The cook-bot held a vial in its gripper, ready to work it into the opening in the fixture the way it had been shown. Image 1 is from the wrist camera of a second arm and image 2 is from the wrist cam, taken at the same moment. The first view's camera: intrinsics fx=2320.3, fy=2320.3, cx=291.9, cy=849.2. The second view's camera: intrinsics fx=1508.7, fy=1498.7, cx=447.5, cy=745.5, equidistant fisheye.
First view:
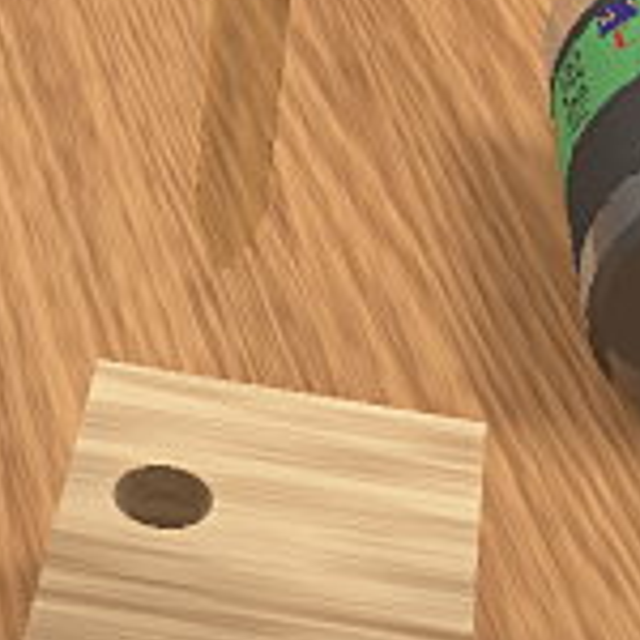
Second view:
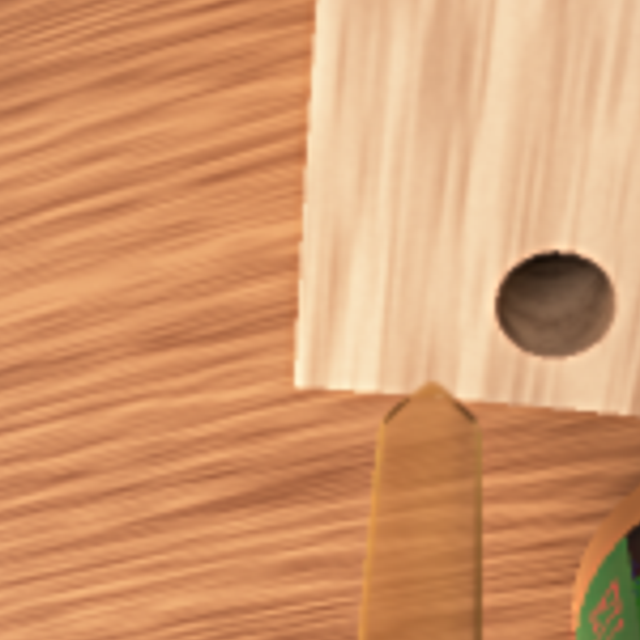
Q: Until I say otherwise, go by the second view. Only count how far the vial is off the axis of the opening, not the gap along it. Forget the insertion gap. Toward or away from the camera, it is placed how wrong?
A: Too much toward the camera
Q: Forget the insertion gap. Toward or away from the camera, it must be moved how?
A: Away from the camera
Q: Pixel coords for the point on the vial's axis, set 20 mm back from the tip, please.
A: (425, 527)
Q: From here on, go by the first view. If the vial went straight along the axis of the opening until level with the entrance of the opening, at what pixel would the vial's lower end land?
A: (202, 439)
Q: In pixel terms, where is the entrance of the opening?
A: (163, 496)
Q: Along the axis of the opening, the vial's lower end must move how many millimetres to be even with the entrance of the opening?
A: 26.0 mm
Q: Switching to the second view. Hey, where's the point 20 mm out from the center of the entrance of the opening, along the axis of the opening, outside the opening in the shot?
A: (569, 402)
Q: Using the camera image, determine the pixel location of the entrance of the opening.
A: (555, 305)
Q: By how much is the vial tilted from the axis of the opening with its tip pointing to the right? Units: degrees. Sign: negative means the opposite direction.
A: 1
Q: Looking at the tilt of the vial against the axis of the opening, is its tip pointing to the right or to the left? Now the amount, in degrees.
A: 1 degree right
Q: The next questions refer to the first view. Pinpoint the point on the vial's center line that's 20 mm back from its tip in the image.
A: (240, 110)
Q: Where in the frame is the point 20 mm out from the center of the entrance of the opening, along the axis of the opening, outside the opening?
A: (178, 362)
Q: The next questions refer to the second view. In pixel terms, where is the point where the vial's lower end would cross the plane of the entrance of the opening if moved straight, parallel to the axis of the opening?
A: (434, 265)
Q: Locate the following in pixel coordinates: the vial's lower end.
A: (432, 392)
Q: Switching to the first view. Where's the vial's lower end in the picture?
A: (224, 264)
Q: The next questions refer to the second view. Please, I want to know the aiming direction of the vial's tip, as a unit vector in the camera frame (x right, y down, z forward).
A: [0.02, -0.70, 0.72]
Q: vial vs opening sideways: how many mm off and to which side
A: 12.0 mm, left
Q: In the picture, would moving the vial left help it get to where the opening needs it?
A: No
